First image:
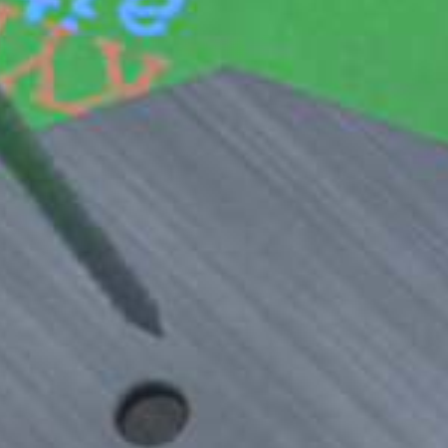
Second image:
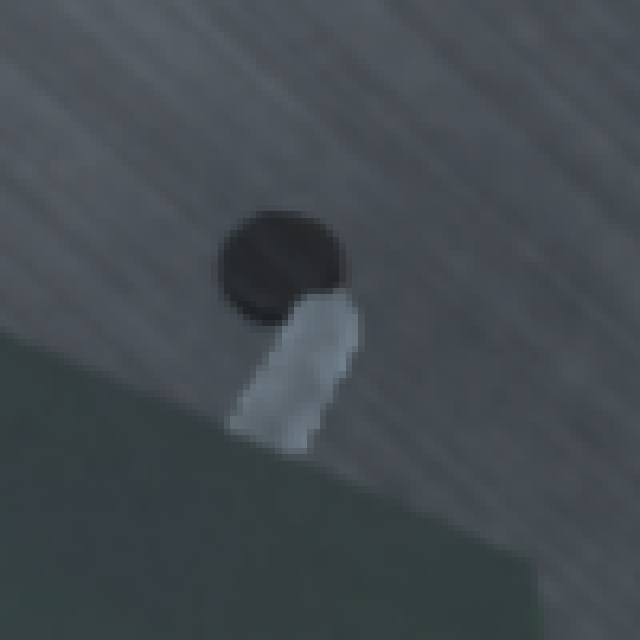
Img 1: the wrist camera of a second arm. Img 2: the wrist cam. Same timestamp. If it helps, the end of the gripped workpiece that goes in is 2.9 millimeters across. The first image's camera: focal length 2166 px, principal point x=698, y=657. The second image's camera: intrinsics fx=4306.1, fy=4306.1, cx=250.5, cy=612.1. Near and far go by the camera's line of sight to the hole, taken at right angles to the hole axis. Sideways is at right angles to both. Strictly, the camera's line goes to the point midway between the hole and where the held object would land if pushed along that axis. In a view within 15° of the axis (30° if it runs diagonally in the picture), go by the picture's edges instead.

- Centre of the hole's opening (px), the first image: x=150, y=412
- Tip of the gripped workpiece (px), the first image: x=160, y=336
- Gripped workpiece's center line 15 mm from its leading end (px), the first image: x=71, y=219
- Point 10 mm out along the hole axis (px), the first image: x=121, y=349
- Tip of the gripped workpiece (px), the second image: x=342, y=296
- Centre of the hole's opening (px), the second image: x=281, y=274
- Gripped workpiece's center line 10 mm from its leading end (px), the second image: x=301, y=371
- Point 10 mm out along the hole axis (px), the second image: x=288, y=354
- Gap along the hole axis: 8.5 mm
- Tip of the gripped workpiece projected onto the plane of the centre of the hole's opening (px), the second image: x=334, y=230
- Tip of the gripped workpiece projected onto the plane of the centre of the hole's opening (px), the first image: x=183, y=390
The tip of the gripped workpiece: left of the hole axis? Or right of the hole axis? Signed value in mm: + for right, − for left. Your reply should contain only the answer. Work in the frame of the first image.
2.9
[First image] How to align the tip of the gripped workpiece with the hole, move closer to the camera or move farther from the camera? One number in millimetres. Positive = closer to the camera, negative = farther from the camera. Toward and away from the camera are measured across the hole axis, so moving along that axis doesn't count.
0.8
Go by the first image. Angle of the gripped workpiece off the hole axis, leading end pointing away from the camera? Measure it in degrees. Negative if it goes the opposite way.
-7
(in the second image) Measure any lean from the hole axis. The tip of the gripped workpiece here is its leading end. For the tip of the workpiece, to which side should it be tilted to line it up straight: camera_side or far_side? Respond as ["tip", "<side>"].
["tip", "camera_side"]
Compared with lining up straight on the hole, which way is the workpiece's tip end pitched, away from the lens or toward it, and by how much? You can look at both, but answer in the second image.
Away from the lens, 4°
